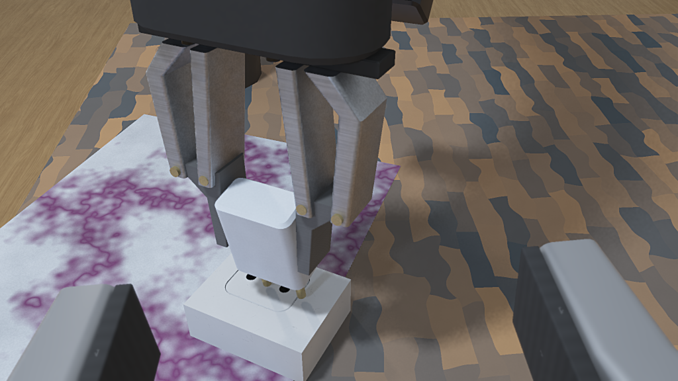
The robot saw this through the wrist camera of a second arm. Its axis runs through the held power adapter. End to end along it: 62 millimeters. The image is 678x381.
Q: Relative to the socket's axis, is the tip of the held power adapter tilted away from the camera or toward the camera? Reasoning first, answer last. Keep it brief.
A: Tip at x=284, y=289
50 mm back along its center line: x=265, y=219
If it were straight, that would be at x=277, y=208
The difference has a component of 8.9 px toward the camera
At about 1.48 px/mm, that's 8.9 / 1.48 = 6.0 mm
Its back end leans asin(6.0 / 50) = 7° that way, so its tip points away from the camera
So: Away
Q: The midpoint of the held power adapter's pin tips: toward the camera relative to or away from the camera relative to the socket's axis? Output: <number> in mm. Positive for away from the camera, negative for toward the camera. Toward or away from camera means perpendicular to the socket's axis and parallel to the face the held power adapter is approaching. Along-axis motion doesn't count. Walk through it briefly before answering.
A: Tip at x=284, y=289, socket at x=267, y=282
Gap along the axis ≈ 1.7 mm
Pushed straight in, it lands at x=284, y=292
Its miss has a component of 11.4 px toward the camera
Scale that way ≈ 1.49 px/mm
Offset = 11.4 / 1.49 = 7.7 mm
So: -7.7
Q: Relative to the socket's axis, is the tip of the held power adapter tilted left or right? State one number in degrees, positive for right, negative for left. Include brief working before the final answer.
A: Tip at x=284, y=289
50 mm back along its center line: x=265, y=219
If it were straight, that would be at x=277, y=208
The difference has a component of 13.7 px left
At about 2.38 px/mm, that's 13.7 / 2.38 = 5.8 mm
Its back end leans asin(5.8 / 50) = 7° that way, so its tip points right
So: 7
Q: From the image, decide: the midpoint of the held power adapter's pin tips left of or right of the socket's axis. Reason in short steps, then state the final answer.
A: Tip at x=284, y=289, socket at x=267, y=282
Gap along the axis ≈ 1.7 mm
Pushed straight in, it lands at x=284, y=292
Its miss has a component of 15.9 px right
Scale that way ≈ 2.08 px/mm
Offset = 15.9 / 2.08 = 7.6 mm
So: Right
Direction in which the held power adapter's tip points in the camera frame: [0.09, 0.70, 0.71]
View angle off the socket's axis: 45 deg
